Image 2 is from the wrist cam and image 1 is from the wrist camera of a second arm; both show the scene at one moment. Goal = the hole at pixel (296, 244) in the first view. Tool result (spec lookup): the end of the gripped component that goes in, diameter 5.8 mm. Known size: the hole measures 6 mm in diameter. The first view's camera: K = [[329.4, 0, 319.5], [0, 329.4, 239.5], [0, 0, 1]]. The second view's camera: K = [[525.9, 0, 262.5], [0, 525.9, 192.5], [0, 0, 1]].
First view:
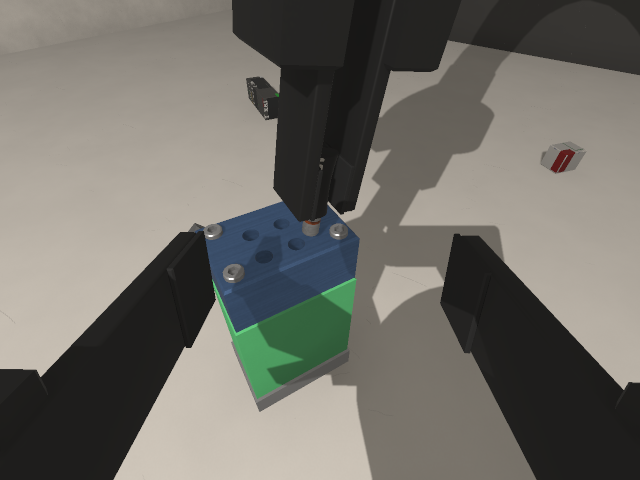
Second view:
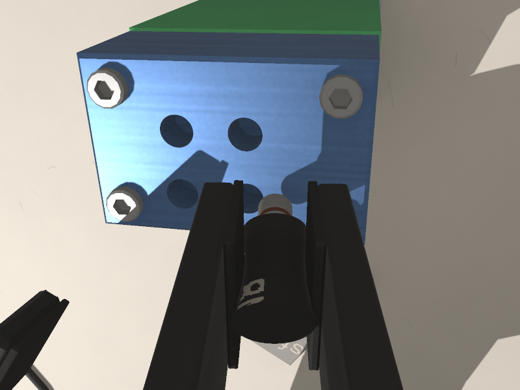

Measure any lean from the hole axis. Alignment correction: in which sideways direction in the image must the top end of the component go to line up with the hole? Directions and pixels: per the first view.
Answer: Left
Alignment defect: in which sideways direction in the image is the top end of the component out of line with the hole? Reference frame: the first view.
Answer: Right
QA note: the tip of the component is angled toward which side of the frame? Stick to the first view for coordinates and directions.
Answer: Left
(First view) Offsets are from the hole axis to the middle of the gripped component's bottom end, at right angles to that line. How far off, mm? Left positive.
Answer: -5 mm
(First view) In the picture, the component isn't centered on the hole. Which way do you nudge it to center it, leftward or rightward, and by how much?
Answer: Leftward, 5 mm
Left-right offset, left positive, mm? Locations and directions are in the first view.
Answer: -5 mm
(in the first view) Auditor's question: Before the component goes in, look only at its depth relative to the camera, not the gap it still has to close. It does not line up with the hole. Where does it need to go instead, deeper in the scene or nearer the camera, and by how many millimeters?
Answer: Nearer the camera, 3 mm
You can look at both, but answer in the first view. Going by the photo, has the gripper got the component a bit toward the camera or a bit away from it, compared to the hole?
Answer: A bit away from the camera, 3 mm.
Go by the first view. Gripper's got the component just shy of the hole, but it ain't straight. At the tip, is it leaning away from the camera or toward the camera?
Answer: Toward
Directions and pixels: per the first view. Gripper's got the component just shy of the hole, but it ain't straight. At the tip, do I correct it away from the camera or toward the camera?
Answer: Away
